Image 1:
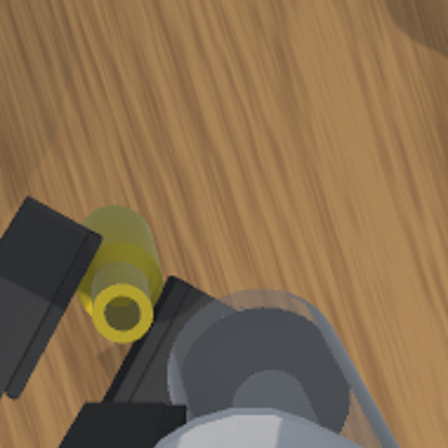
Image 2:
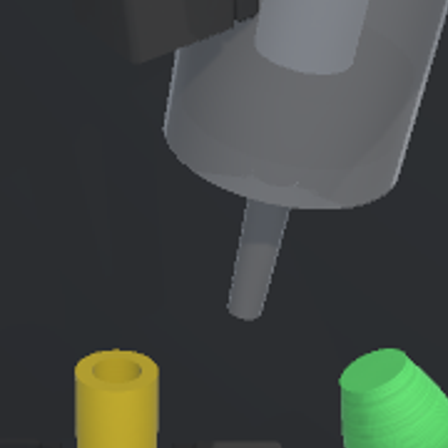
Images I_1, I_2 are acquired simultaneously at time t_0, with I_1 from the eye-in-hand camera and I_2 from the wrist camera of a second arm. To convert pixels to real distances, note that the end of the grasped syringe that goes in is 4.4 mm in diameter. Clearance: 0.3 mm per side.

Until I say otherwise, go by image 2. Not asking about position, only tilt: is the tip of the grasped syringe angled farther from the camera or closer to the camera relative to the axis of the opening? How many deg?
farther, 6°
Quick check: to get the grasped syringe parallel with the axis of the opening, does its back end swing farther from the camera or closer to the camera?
farther
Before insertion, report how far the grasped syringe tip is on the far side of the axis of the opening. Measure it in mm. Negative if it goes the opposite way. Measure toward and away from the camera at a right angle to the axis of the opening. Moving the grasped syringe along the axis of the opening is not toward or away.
+8.1
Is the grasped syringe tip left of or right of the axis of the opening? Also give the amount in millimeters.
right, 12.7 mm
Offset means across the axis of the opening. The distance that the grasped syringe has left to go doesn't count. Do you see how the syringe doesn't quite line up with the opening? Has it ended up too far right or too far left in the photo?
It's ended up too far right.
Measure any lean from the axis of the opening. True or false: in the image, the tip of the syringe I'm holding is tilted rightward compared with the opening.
False
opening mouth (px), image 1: (122, 313)
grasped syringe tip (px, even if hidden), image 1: (233, 316)
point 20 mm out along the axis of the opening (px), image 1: (126, 349)
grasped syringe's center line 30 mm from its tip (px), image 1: (272, 412)
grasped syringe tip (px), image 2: (244, 309)
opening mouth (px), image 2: (116, 370)
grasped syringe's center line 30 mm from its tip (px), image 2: (309, 26)
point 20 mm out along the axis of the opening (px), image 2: (116, 177)
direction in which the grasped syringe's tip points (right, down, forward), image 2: [-0.16, 0.72, 0.68]
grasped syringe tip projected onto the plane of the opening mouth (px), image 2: (242, 335)
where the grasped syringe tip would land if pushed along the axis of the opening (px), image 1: (231, 311)
